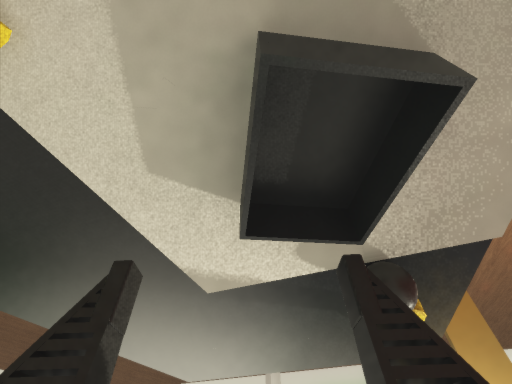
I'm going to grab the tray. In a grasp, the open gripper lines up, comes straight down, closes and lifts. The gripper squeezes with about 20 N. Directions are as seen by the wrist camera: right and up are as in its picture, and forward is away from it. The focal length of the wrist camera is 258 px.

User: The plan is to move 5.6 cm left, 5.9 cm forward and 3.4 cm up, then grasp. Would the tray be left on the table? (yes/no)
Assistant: yes
